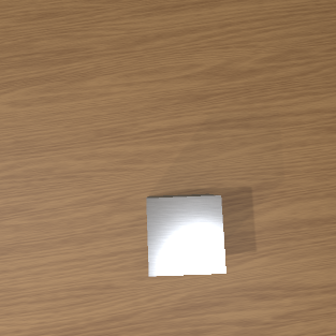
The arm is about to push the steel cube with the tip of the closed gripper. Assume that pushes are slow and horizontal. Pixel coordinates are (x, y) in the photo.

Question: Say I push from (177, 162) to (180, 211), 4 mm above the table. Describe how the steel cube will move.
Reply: It slides along with almost no turn.
